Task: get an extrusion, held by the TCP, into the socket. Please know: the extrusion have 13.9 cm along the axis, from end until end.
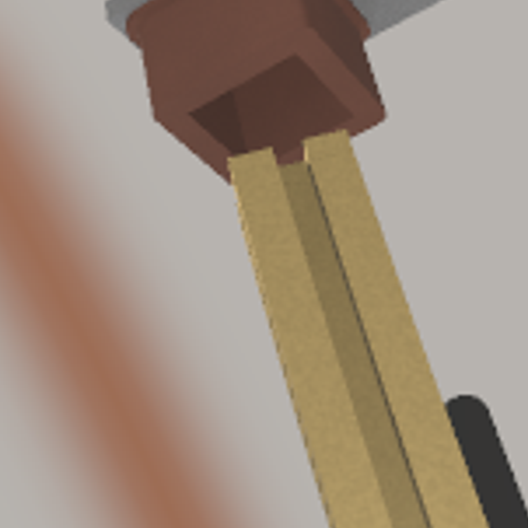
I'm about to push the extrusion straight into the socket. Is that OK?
Not yet. Twist the extrusion 25.3° counterclockwise, as seen from its rear end. Then guide it straight in.

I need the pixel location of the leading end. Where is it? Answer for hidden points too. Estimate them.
[291, 179]

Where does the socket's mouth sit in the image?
[272, 115]

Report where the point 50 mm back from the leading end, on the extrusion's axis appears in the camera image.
[374, 437]

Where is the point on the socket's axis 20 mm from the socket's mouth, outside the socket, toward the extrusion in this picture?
[296, 204]

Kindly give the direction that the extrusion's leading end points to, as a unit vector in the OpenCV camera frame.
[-0.33, -0.82, 0.47]

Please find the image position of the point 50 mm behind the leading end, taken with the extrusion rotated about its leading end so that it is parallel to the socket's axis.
[363, 438]

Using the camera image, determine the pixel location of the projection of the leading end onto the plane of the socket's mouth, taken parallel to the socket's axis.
[274, 115]
